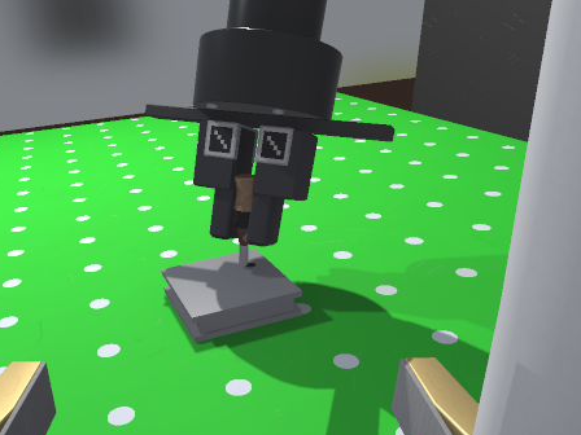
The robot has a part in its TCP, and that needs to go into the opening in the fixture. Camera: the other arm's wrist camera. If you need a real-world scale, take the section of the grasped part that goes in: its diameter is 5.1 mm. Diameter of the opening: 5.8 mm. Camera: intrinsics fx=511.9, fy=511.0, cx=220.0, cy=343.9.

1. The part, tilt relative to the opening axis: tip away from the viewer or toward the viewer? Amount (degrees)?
toward, 1.3 degrees
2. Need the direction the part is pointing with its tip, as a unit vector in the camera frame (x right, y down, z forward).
[-0.01, 0.84, 0.54]
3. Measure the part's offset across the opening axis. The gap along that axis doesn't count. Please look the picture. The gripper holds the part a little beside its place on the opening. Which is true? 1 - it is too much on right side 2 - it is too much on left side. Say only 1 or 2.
2
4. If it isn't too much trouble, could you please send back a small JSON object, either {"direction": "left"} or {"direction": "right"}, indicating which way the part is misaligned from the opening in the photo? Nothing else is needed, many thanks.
{"direction": "left"}
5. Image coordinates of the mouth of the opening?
(250, 264)
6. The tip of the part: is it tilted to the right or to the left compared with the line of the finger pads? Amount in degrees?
0.0 degrees
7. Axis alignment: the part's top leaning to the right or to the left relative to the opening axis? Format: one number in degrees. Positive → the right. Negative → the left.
4.7
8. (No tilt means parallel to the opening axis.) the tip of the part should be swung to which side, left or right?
right
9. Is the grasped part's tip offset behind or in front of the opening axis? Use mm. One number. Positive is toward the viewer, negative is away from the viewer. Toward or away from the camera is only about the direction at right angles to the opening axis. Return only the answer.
2
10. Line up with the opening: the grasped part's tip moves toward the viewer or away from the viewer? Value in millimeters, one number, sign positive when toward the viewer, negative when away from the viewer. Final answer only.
-2
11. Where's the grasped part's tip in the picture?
(243, 263)
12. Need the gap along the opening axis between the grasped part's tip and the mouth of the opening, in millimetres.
2 mm
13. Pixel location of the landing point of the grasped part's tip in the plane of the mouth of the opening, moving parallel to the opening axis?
(243, 267)
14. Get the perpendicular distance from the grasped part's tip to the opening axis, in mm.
5 mm
